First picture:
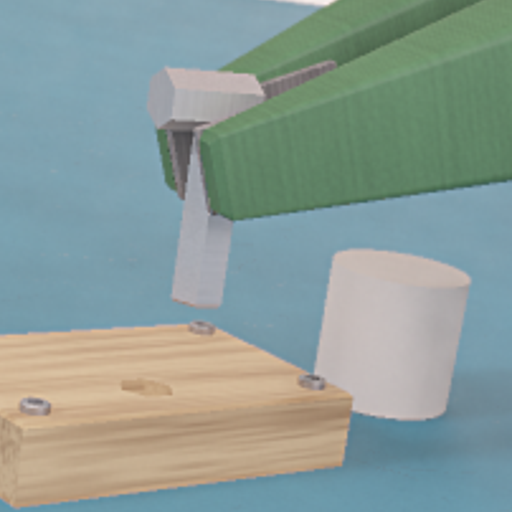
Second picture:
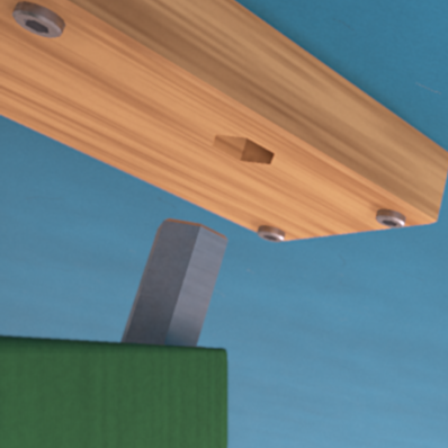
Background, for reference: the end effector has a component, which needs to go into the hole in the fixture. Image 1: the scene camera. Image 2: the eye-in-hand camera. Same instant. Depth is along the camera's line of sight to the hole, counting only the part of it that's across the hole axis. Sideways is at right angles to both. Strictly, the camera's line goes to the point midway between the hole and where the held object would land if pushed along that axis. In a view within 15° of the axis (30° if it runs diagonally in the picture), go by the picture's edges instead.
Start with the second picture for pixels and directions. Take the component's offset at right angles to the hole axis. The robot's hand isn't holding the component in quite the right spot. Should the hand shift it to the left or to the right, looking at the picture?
It should shift it to the right.

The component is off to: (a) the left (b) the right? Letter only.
a

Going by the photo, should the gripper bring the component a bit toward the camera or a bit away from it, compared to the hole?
A bit away from the camera, 5.6 mm.
